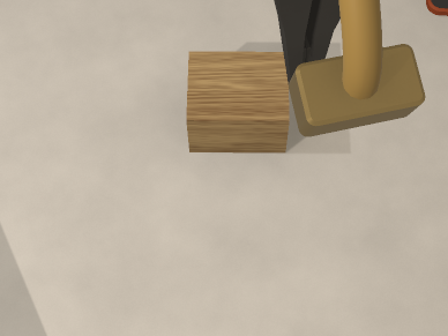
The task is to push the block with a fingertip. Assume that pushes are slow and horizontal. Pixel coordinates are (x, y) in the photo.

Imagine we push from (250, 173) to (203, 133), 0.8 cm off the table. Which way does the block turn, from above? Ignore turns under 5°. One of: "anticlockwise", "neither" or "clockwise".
clockwise
